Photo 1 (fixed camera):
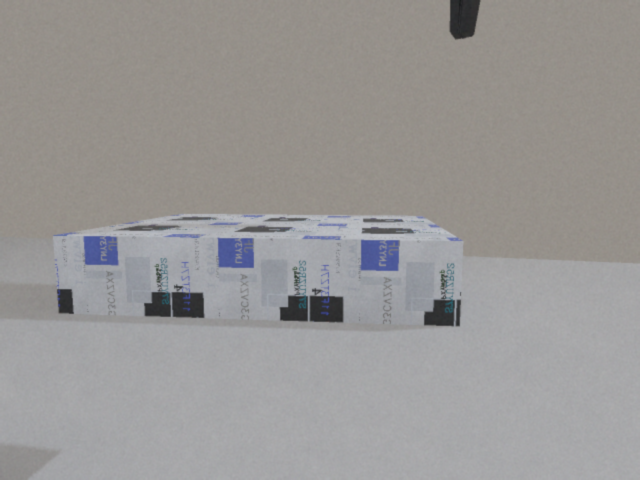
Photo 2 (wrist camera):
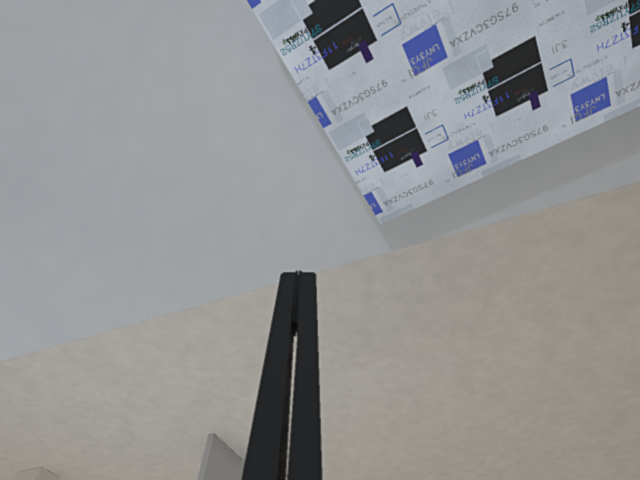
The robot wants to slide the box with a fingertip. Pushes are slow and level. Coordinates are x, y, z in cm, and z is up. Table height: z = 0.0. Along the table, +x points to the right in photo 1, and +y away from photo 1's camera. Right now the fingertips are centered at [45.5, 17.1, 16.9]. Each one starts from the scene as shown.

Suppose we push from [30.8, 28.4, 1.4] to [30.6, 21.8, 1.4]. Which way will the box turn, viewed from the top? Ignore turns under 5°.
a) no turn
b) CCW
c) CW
b

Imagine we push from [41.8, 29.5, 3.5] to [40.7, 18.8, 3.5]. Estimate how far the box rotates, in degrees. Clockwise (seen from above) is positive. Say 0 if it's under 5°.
22

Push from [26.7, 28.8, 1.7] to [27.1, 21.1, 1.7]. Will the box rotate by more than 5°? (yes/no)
yes

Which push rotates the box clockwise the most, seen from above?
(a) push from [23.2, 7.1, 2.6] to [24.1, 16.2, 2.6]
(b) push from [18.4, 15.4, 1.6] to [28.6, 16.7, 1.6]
(a)

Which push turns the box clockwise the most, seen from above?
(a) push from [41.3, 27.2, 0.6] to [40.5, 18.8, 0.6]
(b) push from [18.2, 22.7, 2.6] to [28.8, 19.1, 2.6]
(a)

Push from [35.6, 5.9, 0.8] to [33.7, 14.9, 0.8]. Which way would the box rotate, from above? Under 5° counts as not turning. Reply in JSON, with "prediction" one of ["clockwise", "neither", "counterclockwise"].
{"prediction": "neither"}

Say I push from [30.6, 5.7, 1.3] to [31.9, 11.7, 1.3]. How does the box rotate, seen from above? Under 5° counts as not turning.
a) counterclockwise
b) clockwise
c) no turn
c

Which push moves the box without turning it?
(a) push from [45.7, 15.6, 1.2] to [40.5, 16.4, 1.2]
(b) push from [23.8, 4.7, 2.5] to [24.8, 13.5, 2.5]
(a)

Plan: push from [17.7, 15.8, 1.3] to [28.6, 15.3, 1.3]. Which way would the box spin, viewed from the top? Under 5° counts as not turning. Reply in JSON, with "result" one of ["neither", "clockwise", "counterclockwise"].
{"result": "counterclockwise"}

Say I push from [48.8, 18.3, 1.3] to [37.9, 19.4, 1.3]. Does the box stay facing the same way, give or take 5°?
No.

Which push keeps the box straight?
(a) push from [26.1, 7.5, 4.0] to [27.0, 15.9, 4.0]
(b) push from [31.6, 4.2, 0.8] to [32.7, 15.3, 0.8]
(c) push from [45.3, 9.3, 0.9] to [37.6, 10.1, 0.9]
(b)

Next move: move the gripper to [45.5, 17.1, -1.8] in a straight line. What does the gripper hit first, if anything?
The table
